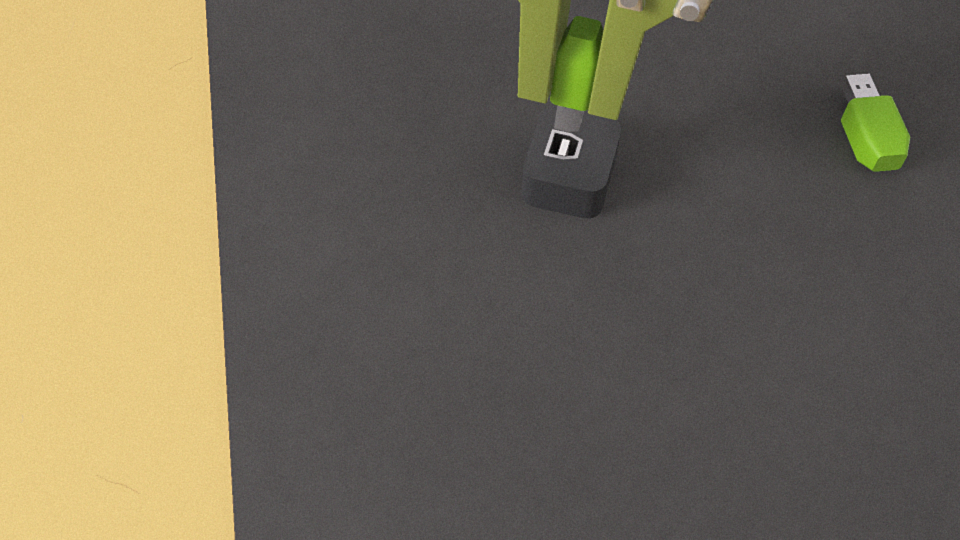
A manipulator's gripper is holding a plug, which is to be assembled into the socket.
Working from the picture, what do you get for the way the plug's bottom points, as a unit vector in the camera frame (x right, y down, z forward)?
[-0.06, 0.61, 0.79]
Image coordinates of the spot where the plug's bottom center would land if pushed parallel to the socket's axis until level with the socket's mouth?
[566, 144]
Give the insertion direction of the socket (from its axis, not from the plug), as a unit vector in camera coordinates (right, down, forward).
[0.00, 0.55, 0.83]
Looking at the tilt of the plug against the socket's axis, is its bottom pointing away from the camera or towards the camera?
towards
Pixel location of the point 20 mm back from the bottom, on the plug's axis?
[577, 71]
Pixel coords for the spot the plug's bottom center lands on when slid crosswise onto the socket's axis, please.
[566, 123]
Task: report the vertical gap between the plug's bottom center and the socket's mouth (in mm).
10.0
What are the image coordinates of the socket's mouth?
[564, 145]
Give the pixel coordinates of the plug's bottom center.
[568, 123]
